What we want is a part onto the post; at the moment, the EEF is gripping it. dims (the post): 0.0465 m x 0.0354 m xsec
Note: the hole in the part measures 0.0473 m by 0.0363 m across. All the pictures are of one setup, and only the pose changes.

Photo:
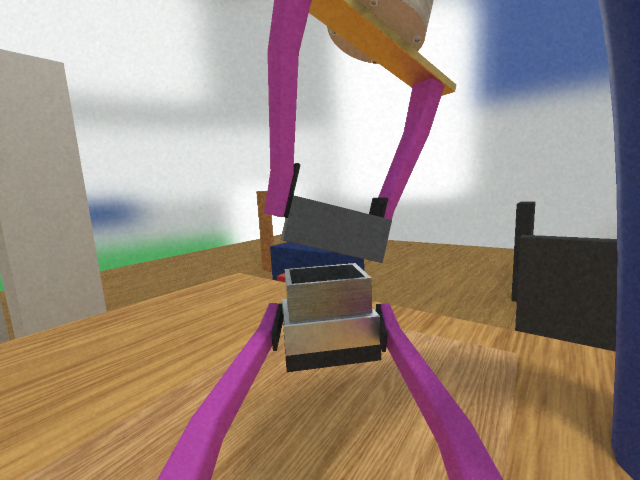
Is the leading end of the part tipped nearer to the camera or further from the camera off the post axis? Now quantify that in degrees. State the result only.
11 degrees nearer

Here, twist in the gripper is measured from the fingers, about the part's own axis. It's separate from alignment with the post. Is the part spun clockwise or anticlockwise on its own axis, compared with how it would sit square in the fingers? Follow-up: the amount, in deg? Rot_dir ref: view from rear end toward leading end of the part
25 degrees clockwise

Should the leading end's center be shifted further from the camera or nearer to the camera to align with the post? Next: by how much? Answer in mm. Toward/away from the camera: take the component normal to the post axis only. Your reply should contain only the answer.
9.6 mm further

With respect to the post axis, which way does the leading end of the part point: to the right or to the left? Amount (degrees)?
16 degrees left

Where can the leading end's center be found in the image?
(326, 250)

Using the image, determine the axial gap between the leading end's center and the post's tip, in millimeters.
15.7

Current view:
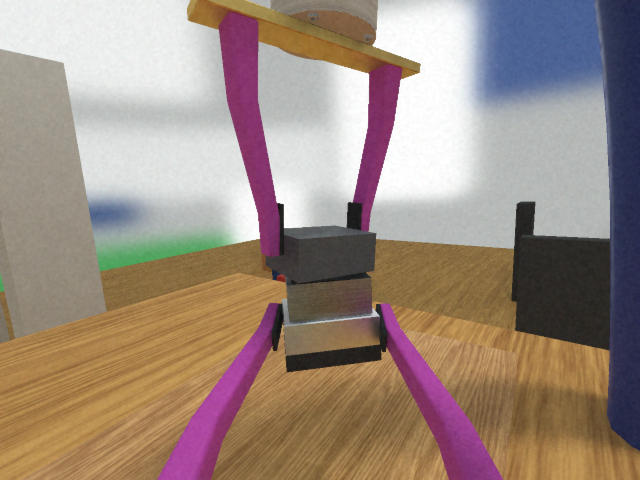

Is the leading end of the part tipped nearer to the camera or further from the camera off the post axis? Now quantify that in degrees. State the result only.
0 degrees

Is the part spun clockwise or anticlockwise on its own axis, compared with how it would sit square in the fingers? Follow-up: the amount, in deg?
0 degrees

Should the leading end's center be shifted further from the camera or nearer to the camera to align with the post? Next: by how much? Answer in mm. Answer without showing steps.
1.4 mm nearer

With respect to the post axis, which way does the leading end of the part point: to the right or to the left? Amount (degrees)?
4 degrees left

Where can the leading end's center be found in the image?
(319, 268)

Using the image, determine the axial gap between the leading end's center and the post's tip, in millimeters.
2.6

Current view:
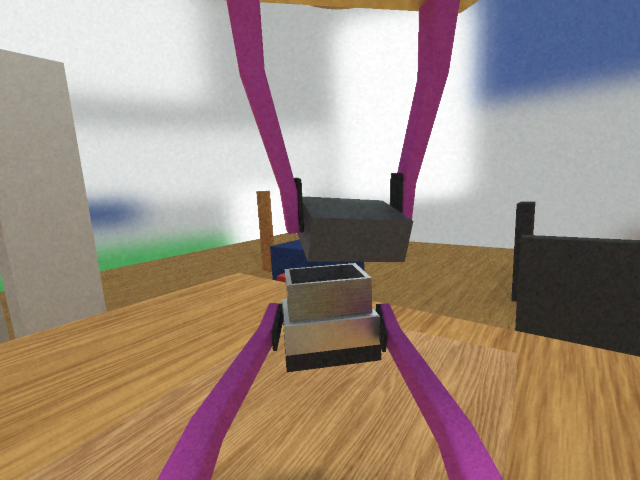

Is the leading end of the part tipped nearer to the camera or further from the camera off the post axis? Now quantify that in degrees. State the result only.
11 degrees further

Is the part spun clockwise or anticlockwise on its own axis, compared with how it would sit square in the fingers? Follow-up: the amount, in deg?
1 degree clockwise

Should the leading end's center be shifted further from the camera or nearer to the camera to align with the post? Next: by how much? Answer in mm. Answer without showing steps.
7.3 mm further

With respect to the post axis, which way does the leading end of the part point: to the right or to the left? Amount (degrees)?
9 degrees left

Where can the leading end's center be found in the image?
(346, 246)

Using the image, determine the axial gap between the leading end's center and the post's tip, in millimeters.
17.0

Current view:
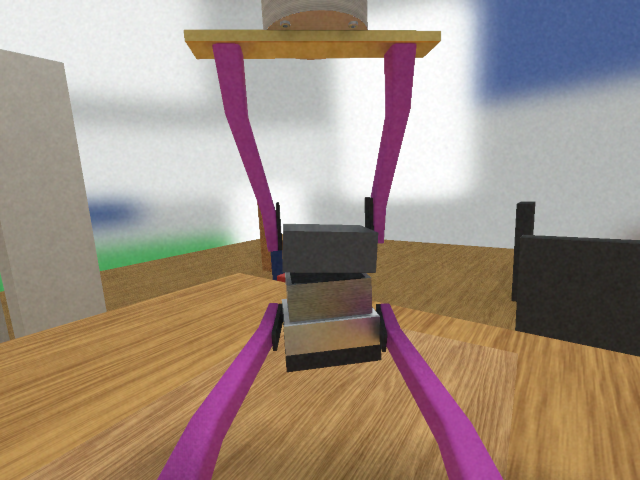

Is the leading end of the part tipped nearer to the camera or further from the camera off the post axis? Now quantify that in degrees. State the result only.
1 degree nearer

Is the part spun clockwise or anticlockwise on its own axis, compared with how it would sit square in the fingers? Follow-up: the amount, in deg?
0 degrees

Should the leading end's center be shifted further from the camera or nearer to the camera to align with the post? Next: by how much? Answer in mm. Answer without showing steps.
4.4 mm nearer

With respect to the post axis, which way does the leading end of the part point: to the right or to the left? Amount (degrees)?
5 degrees left

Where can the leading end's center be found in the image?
(325, 264)

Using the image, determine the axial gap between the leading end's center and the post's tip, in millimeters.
4.1

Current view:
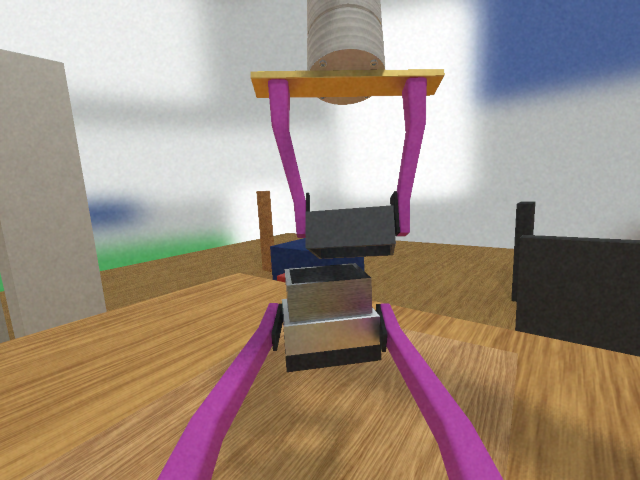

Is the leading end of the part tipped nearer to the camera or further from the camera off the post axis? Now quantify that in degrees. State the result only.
22 degrees nearer

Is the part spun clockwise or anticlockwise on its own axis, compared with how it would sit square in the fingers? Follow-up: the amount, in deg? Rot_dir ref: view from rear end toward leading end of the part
11 degrees clockwise

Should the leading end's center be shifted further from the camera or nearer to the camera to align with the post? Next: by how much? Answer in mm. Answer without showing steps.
14.0 mm nearer

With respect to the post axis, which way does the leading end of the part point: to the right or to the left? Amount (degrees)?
1 degree left

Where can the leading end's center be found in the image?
(352, 252)

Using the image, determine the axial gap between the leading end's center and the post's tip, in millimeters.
9.0

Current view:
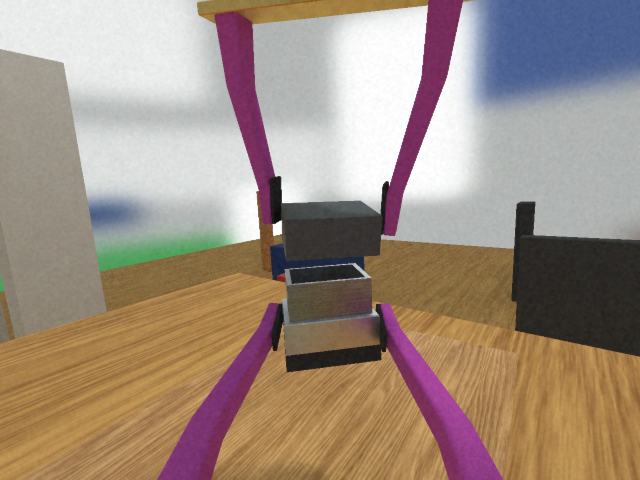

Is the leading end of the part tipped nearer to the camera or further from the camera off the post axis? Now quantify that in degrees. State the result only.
9 degrees further

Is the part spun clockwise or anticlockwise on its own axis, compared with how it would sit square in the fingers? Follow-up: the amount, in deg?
27 degrees anticlockwise

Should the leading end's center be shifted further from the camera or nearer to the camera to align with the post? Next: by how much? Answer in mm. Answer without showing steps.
3.3 mm nearer

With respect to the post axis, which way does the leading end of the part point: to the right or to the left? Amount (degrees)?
3 degrees left

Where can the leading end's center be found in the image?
(326, 245)

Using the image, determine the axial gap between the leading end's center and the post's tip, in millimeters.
15.7

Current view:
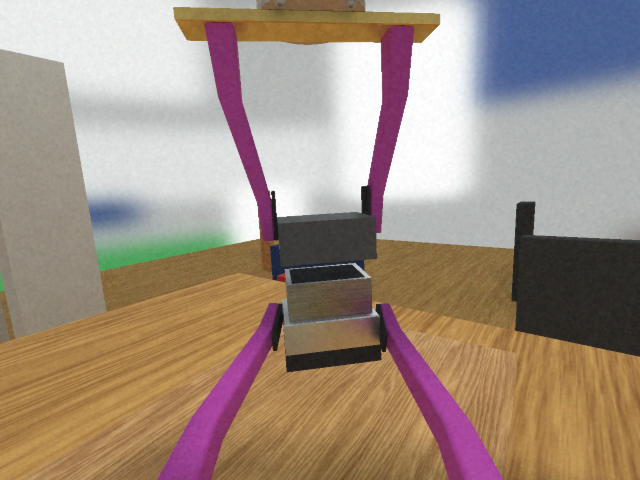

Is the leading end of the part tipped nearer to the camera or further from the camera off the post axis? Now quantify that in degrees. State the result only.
0 degrees

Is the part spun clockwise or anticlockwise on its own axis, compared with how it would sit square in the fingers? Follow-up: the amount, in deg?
0 degrees

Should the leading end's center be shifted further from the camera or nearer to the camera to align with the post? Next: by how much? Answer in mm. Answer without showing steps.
0.0 mm

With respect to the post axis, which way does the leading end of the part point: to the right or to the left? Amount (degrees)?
0 degrees

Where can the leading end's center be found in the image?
(323, 255)

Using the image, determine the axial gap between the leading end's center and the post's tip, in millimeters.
11.0
